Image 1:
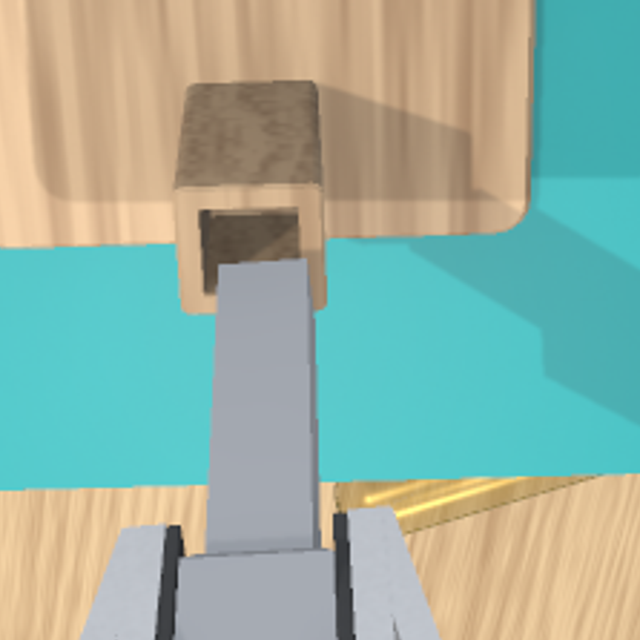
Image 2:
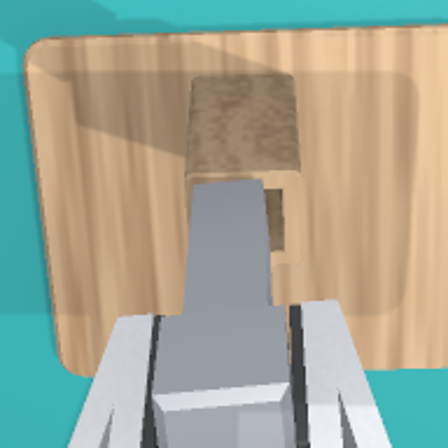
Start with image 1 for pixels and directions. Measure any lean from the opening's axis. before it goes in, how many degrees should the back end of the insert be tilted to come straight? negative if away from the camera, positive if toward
+12°
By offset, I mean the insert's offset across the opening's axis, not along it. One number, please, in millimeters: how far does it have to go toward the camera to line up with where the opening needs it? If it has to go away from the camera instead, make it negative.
+3.1 mm
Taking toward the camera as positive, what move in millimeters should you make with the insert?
3.1 mm
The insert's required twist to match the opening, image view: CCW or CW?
CW
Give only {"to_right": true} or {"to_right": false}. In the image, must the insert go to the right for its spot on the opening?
{"to_right": false}
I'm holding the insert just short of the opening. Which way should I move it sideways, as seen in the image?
Left.
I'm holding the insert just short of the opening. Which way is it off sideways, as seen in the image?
Right.
